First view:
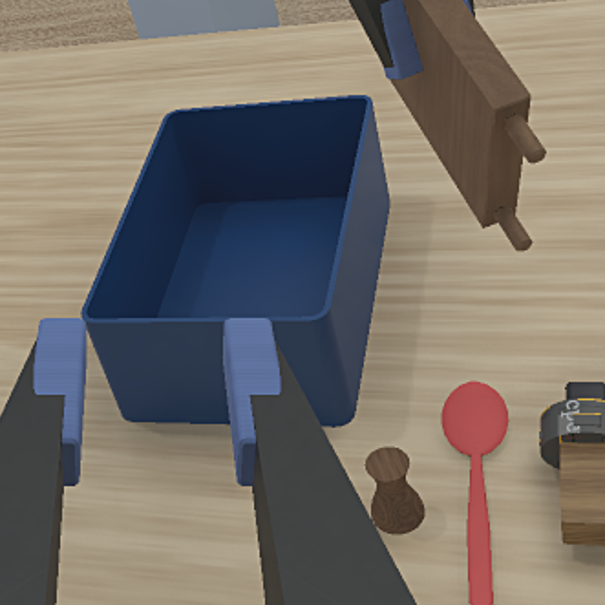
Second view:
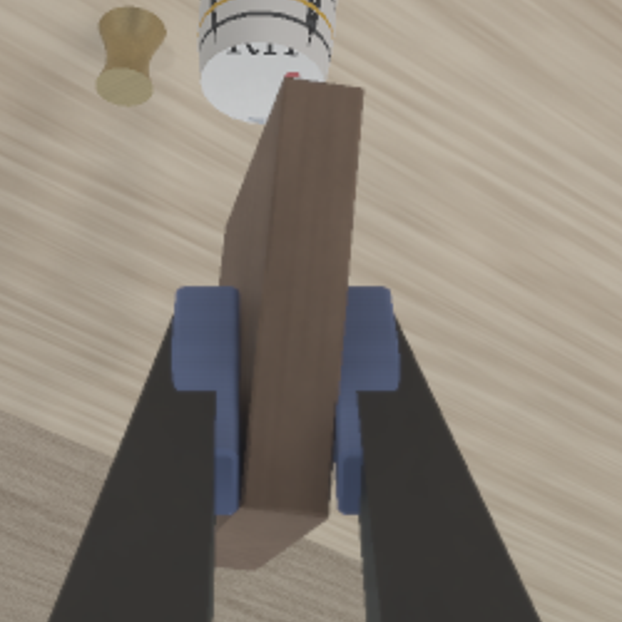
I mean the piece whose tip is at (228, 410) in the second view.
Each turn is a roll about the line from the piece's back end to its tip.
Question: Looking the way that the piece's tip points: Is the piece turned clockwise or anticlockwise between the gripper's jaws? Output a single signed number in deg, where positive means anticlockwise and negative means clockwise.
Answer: -6
